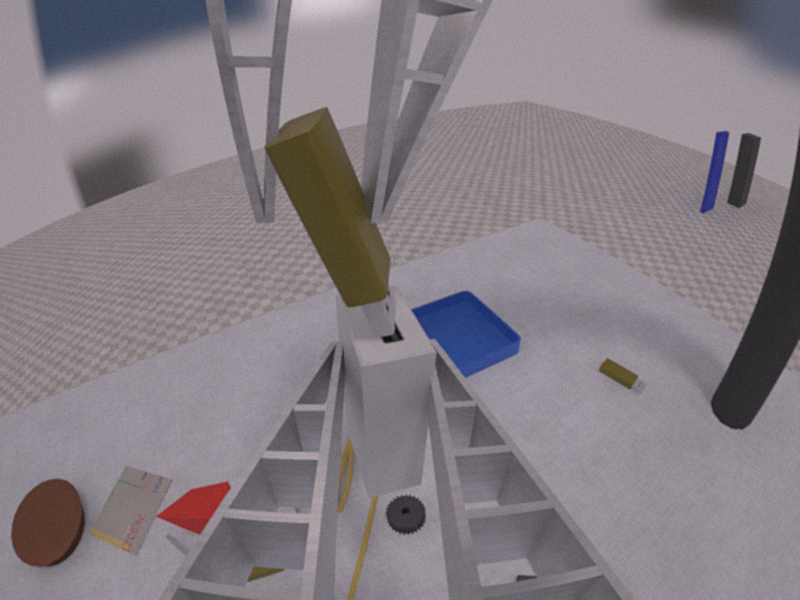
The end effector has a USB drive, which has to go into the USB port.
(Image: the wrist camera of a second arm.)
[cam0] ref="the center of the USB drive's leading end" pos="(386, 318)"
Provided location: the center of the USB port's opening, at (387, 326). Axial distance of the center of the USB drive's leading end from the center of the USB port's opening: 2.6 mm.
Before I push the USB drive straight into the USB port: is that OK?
Not yet. Swing the USB drive's back end 19° to the right and 8° away from the viewer, pivoting on its tip. Twist it 22° anticlockwise, as seen from its back end. Then slide it straight in.
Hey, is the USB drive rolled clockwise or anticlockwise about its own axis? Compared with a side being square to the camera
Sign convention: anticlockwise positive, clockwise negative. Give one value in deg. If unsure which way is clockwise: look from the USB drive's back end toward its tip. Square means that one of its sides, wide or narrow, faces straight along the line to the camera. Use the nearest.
-21
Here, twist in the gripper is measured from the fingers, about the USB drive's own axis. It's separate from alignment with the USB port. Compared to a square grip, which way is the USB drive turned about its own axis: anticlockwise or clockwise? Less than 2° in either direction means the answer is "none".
Clockwise
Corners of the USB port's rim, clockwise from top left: (371, 314), (389, 311), (404, 340), (384, 343)
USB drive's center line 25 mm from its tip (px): (348, 237)
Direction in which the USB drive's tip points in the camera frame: [0.31, 0.72, 0.63]
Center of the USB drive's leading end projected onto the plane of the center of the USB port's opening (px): (386, 327)
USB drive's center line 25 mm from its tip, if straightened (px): (387, 224)
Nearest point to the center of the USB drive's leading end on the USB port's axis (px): (387, 318)
